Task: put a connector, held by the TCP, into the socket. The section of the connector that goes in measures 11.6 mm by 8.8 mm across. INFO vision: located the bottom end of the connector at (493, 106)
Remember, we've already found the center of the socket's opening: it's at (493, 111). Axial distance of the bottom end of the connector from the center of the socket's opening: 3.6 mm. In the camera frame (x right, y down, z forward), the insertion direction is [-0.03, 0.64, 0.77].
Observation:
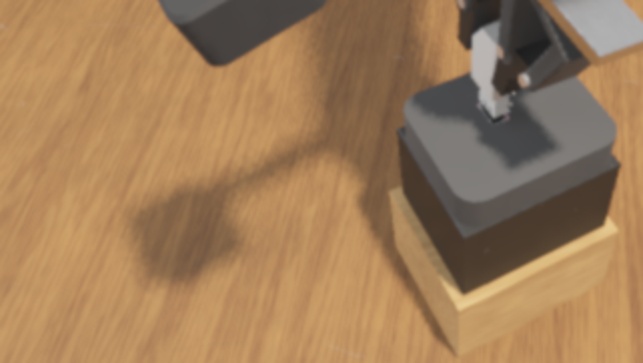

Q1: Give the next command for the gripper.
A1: Turn the connector 2 deg clockwise, as seen from its top. Then push it straight in.
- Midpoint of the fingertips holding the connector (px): (497, 60)
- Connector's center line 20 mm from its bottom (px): (495, 74)
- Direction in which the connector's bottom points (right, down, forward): [-0.04, 0.63, 0.78]
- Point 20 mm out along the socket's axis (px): (495, 80)
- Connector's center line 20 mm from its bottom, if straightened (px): (495, 74)
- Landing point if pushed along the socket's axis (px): (493, 111)
